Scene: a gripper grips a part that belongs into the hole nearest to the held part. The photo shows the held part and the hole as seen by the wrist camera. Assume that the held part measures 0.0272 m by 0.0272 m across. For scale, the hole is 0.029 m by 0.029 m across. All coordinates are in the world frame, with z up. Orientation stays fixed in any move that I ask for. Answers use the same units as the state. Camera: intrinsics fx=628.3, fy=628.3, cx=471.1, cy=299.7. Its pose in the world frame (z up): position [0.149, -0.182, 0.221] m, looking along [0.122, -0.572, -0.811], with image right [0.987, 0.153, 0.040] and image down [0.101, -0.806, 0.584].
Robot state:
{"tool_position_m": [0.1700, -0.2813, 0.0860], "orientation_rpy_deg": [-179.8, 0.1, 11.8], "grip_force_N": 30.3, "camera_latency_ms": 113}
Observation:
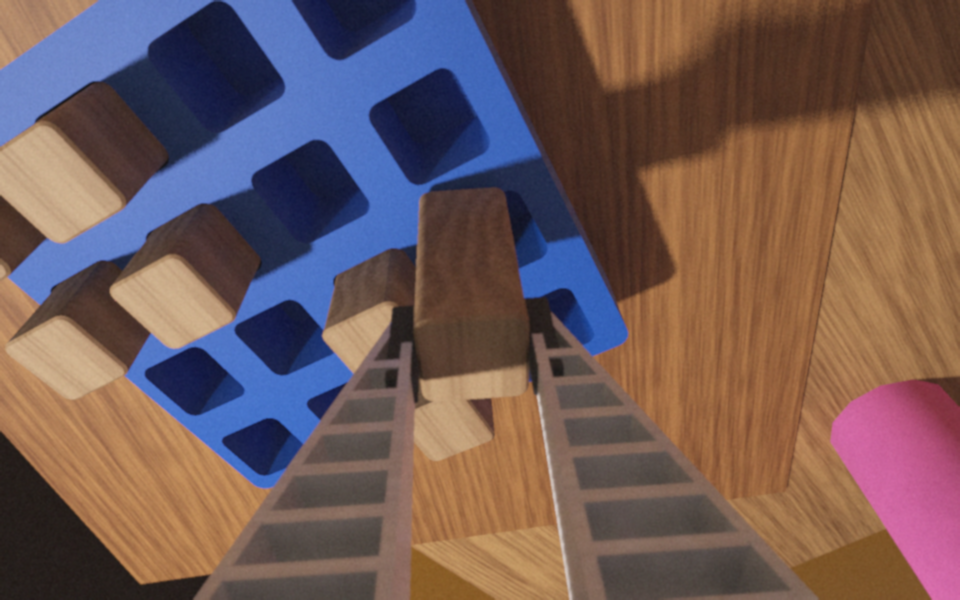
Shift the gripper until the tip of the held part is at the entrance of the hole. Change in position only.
[0.0116, -0.0054, -0.0030]
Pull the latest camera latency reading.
113 ms
